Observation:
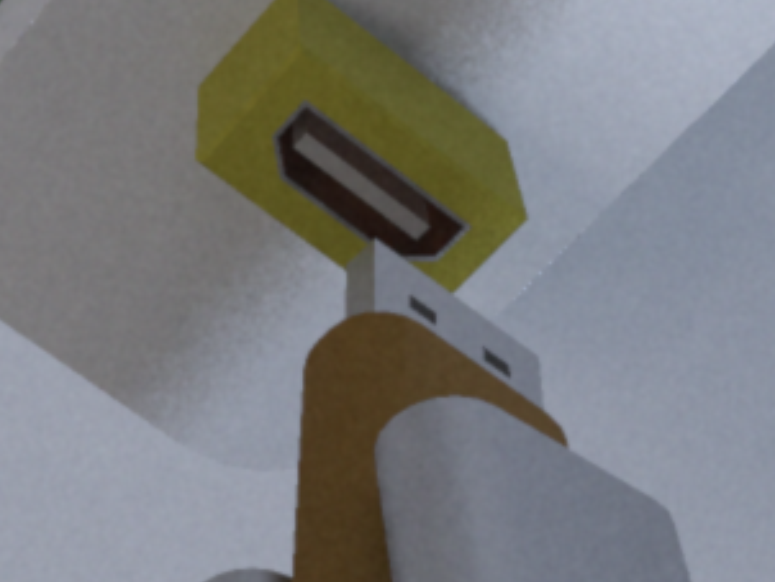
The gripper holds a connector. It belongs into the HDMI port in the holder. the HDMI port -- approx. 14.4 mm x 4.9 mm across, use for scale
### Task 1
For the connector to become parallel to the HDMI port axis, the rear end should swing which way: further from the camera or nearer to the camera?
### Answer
Nearer

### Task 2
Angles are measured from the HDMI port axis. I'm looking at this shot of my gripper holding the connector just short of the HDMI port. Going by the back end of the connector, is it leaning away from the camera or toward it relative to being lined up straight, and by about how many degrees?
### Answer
Away from the camera, 7°

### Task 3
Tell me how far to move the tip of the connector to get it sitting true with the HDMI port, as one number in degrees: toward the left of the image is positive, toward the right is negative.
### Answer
4°

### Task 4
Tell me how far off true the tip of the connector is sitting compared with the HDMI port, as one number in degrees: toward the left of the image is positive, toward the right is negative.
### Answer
-4°

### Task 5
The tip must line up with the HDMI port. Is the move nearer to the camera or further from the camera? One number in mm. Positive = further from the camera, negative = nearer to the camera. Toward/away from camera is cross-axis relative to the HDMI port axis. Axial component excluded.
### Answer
-3.6

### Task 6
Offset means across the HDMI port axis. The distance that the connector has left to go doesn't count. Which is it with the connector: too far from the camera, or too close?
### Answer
Too far from the camera, 3.6 mm.
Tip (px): (434, 317)
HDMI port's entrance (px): (362, 192)
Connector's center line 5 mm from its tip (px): (435, 365)
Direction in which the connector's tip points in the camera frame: [0.09, -0.59, 0.80]
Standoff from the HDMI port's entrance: 12.3 mm
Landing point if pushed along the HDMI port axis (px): (419, 230)
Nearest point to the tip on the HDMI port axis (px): (372, 276)
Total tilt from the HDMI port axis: 8 deg
